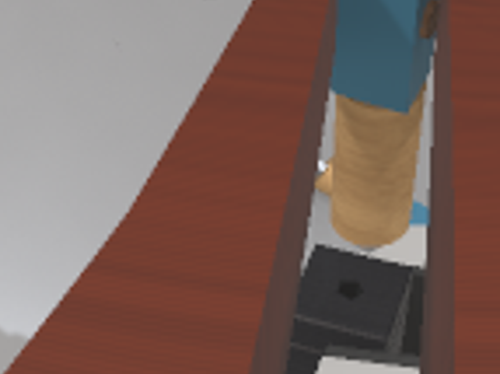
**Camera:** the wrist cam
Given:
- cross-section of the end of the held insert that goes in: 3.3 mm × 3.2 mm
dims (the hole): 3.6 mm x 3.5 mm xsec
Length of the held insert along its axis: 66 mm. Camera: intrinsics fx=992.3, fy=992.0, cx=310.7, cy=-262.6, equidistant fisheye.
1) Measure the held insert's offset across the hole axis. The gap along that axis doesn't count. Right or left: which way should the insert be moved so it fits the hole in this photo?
left
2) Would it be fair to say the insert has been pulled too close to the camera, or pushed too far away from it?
pulled
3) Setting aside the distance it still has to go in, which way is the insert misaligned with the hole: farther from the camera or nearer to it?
Nearer
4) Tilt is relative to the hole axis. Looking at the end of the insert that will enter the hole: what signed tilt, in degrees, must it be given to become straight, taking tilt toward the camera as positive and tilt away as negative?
1.9°
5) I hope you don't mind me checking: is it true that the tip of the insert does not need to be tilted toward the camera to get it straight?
No
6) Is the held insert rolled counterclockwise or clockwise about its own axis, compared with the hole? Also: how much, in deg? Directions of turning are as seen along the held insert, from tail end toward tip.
Hard to tell from this view: somewhere between 32.0 deg clockwise and 12.0 deg counterclockwise. A closer look or another angle would help.
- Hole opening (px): (350, 289)
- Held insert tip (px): (367, 244)
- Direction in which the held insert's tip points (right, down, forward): [-0.02, 0.93, 0.37]
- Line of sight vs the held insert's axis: 39.4 deg
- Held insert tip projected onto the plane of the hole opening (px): (361, 301)
